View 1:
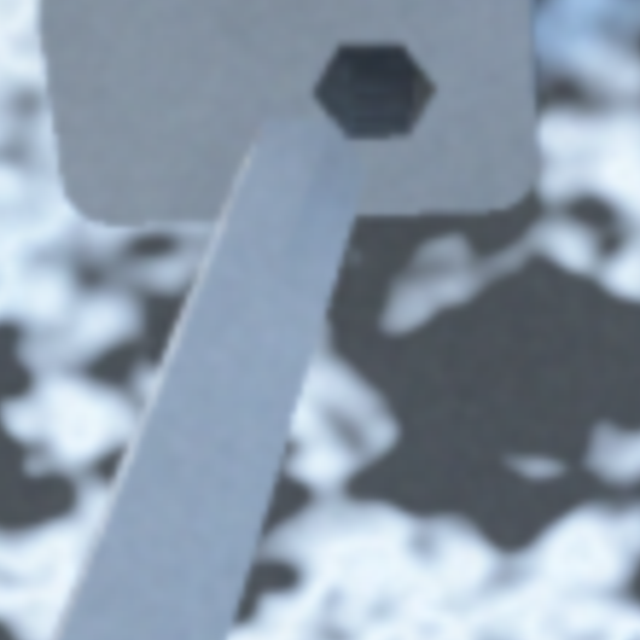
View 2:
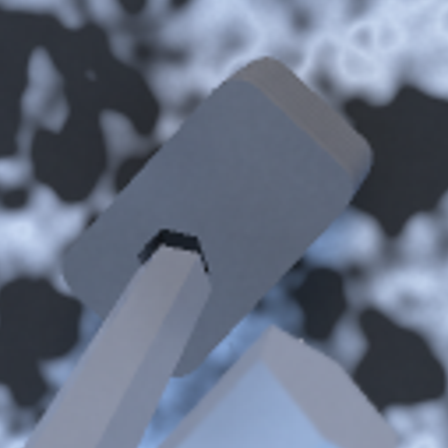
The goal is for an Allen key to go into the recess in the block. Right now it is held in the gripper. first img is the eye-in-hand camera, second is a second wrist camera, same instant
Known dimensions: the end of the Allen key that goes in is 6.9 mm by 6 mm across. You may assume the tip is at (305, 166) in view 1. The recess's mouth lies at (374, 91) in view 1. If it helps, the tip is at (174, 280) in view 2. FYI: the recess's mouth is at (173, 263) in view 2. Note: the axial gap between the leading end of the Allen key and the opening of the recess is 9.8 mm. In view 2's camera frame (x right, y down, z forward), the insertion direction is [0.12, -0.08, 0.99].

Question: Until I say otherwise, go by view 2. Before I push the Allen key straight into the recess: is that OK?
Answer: Not yet. Tilt the Allen key's rear end 6° left, pivoting on its tip. Shift the Allen key 2.9 mm left and 1.5 mm toward the bottom of the picture. Then push it straight in.
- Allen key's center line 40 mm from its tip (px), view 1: (139, 636)
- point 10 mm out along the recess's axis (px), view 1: (363, 183)
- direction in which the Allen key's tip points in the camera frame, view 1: [0.02, -0.38, 0.93]
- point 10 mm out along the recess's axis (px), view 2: (143, 296)
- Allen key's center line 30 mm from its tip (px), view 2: (102, 408)
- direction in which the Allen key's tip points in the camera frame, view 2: [0.02, -0.08, 1.00]
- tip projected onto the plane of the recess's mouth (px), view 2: (202, 249)
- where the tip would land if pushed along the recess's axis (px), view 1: (319, 77)
